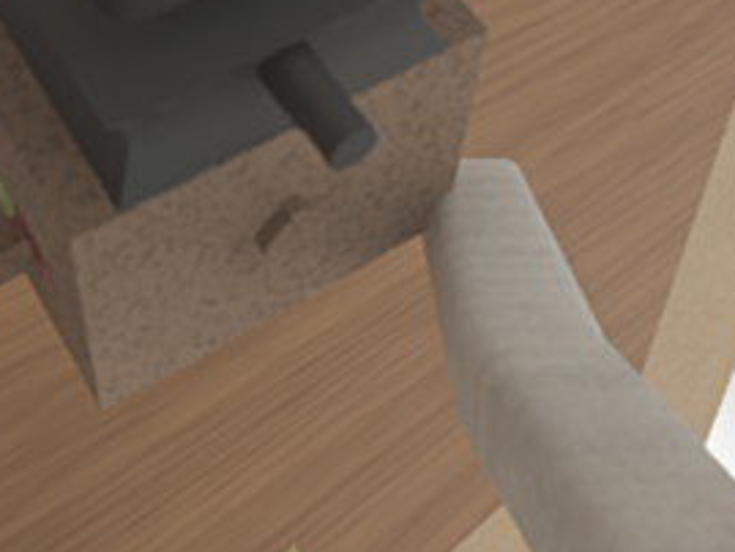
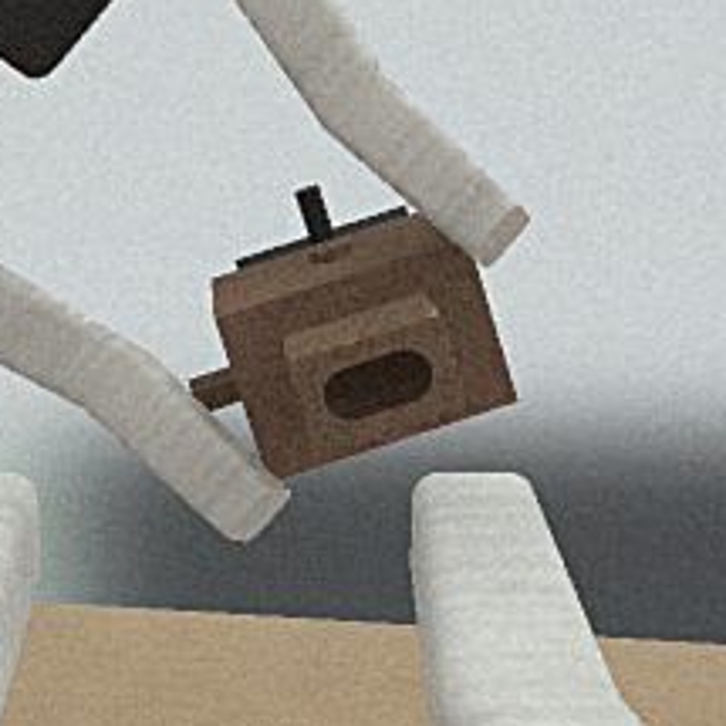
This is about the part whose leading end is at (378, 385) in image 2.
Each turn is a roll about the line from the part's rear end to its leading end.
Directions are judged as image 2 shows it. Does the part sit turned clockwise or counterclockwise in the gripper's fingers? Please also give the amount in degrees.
Clockwise, 31°

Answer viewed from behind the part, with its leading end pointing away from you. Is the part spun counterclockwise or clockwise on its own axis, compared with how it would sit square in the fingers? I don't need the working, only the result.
Counterclockwise

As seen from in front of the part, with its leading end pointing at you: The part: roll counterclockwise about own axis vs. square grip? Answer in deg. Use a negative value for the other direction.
-31

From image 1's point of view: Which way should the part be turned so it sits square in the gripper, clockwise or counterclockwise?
Clockwise
